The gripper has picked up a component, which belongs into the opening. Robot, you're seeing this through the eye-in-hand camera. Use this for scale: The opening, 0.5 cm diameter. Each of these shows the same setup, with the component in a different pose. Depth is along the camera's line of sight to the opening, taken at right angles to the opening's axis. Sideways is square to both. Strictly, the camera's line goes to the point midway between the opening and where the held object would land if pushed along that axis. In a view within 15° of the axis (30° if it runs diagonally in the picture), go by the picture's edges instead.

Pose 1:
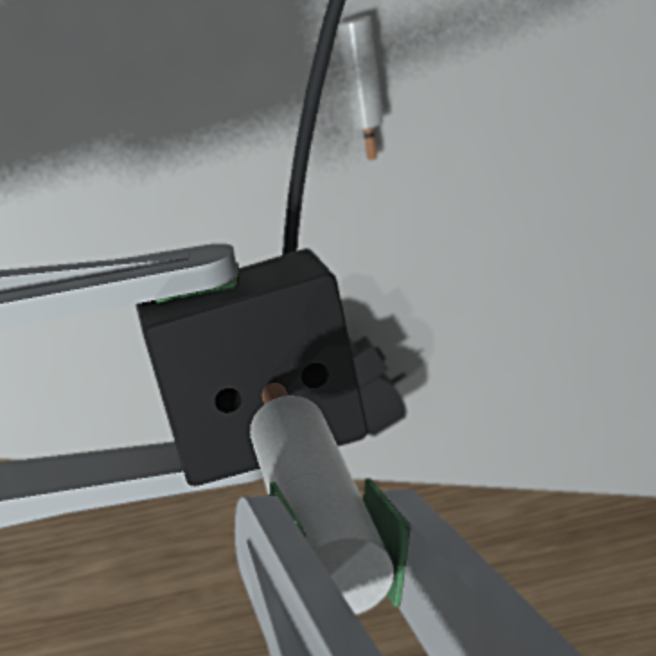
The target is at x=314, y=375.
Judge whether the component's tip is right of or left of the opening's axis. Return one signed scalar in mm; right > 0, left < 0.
-7.7
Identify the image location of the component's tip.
x=273, y=391
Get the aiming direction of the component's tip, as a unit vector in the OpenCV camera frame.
[0.00, -0.45, 0.90]
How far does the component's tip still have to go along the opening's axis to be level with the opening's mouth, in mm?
0.7 mm

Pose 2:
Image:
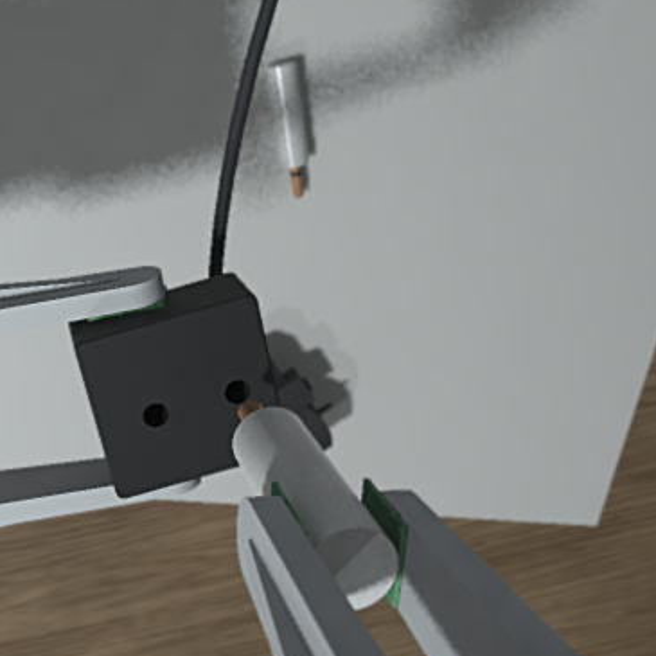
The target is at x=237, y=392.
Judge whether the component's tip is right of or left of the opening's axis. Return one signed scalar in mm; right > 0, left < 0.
0.0
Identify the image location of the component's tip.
x=248, y=408
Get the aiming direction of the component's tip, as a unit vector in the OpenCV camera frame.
[-0.09, -0.37, 0.93]
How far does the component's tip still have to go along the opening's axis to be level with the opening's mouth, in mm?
8.5 mm

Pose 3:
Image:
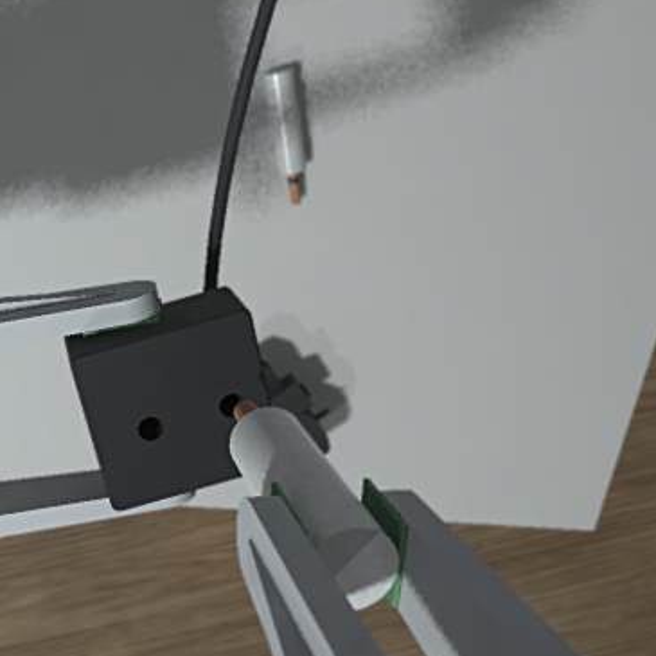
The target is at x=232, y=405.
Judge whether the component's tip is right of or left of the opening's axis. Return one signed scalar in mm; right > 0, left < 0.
1.6
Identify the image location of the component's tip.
x=244, y=409
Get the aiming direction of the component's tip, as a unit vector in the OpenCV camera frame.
[-0.10, -0.37, 0.92]
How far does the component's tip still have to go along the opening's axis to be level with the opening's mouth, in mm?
8.7 mm

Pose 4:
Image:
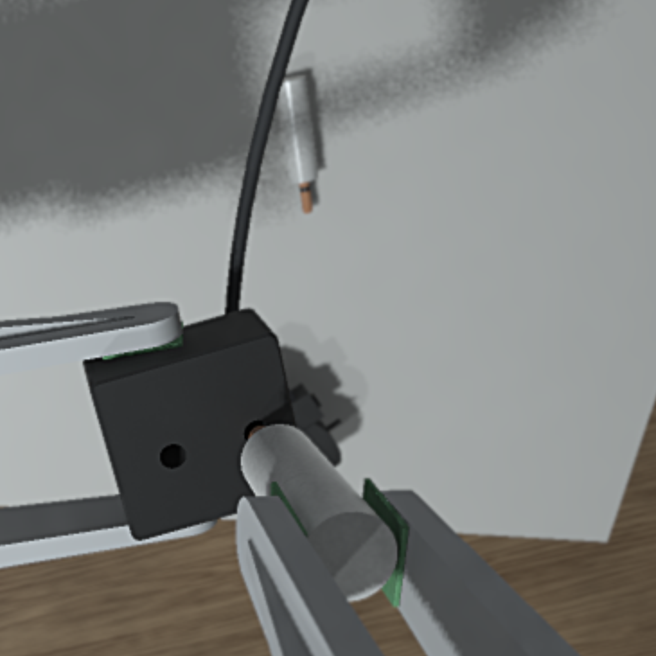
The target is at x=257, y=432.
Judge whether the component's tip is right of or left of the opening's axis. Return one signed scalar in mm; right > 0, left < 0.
0.2
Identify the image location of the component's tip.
x=259, y=435
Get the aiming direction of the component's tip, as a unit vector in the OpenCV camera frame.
[-0.04, -0.25, 0.97]
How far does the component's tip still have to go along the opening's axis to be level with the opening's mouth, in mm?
1.2 mm

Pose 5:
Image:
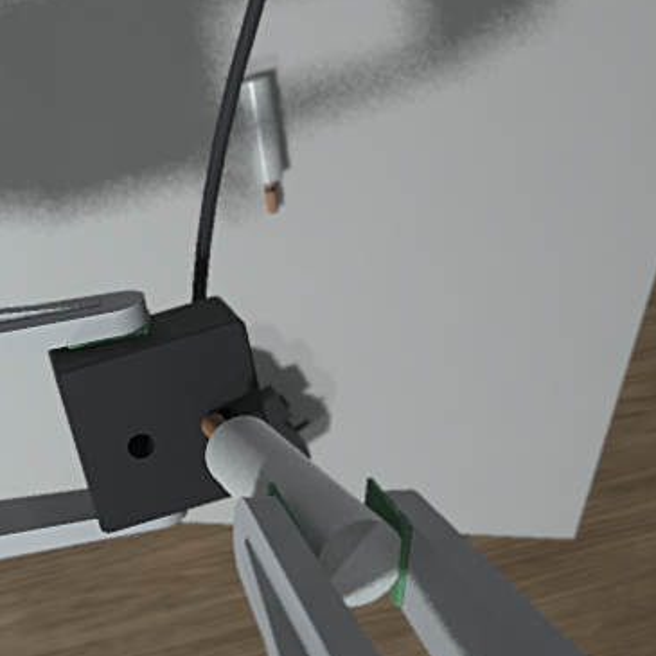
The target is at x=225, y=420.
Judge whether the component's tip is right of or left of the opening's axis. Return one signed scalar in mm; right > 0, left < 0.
-2.8
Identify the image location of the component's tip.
x=210, y=422
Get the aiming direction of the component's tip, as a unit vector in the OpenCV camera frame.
[-0.23, -0.31, 0.92]
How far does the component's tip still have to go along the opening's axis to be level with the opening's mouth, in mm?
0.3 mm

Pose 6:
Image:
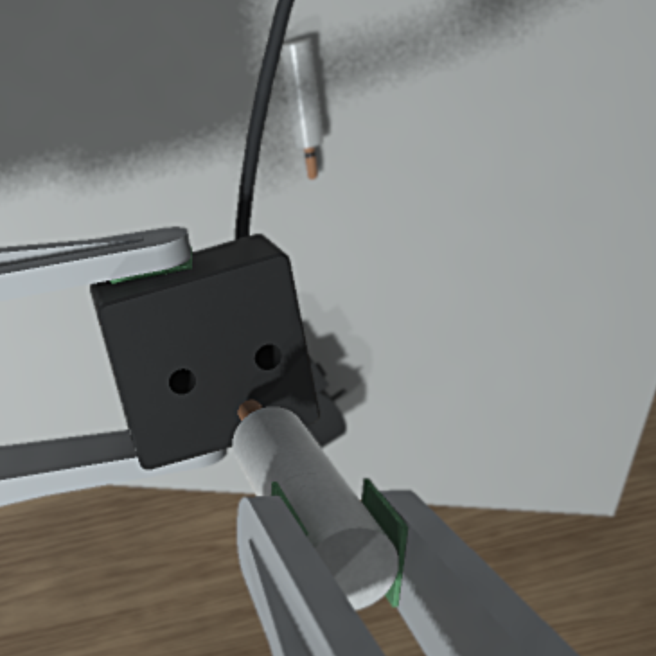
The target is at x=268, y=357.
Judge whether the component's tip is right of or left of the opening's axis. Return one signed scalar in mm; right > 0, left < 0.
-3.6
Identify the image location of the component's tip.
x=248, y=408
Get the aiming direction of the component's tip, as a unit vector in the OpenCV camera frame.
[-0.09, -0.37, 0.93]
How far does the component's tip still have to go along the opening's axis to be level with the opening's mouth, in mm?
2.5 mm

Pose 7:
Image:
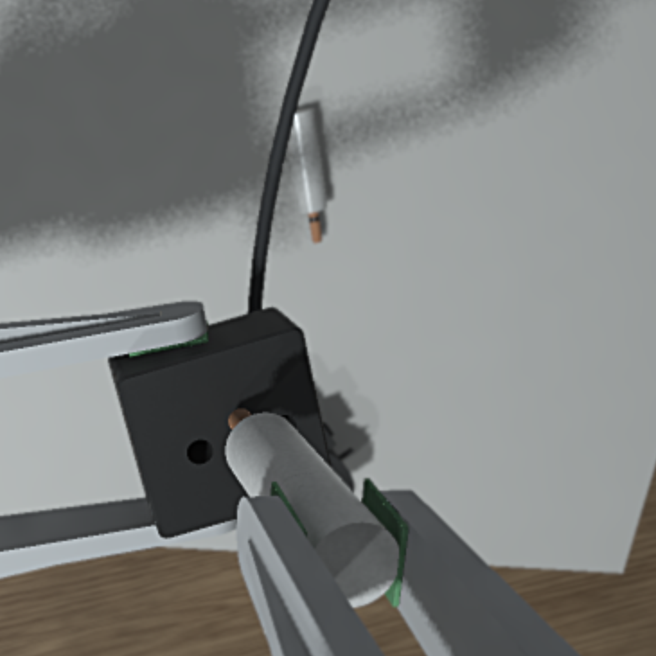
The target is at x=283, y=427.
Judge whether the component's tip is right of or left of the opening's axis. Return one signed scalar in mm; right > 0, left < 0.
-8.9
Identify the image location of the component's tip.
x=238, y=418
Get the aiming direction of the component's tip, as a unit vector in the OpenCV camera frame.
[-0.12, -0.33, 0.94]
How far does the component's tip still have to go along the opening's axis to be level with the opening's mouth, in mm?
1.7 mm

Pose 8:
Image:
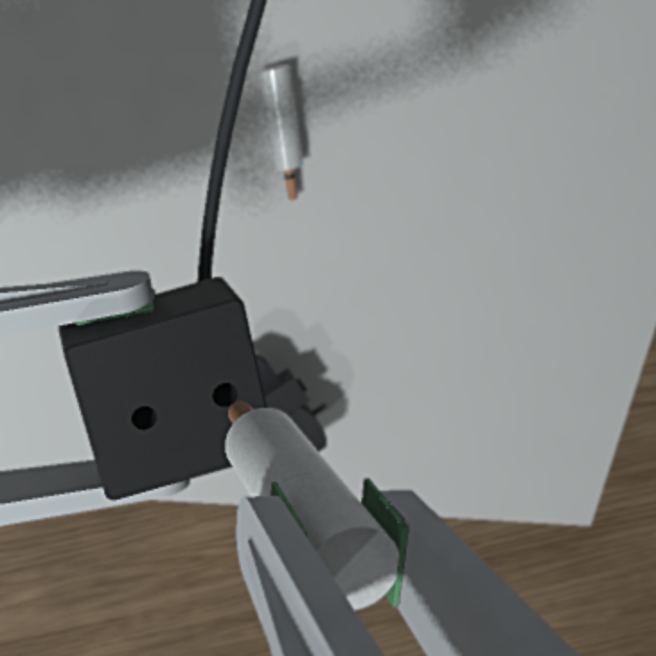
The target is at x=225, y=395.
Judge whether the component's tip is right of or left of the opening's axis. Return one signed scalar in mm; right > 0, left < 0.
0.6
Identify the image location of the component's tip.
x=238, y=410
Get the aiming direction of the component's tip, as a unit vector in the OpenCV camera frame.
[-0.13, -0.36, 0.92]
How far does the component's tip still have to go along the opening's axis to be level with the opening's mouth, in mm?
10.6 mm
